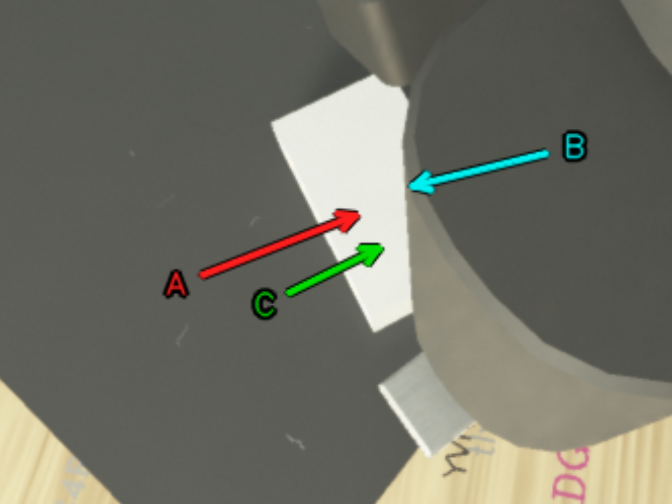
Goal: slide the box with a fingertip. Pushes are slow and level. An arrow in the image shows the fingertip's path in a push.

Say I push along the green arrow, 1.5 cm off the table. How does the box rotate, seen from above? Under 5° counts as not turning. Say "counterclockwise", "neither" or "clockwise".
counterclockwise
